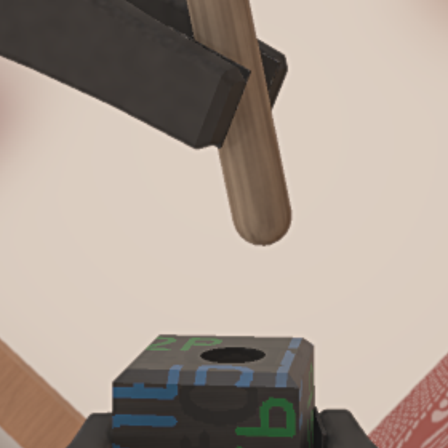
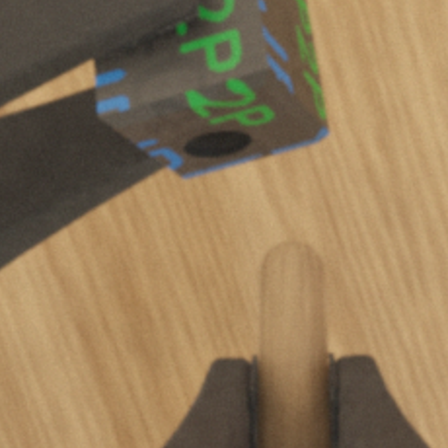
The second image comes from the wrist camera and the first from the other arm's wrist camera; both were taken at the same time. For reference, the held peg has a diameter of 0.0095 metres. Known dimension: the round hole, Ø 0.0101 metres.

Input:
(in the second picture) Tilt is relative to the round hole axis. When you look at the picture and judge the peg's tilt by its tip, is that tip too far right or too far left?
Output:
The tip is too far right.

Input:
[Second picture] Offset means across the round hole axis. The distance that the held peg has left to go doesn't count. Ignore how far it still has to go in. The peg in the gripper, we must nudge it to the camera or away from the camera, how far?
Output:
To the camera, 2.2 mm.

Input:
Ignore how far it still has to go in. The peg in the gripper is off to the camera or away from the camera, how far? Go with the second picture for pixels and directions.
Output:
Away from the camera, 2.2 mm.

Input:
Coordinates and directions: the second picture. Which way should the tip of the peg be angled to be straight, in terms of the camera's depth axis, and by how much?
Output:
Toward the camera, 8°

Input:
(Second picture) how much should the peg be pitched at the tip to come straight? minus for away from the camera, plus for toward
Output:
+8°

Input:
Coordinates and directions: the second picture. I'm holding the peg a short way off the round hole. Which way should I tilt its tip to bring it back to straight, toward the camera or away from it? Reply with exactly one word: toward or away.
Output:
toward

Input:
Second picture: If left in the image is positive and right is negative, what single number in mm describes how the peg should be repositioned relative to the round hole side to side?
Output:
+8.5 mm

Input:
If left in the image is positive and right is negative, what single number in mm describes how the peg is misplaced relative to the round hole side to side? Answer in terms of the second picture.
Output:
-8.5 mm
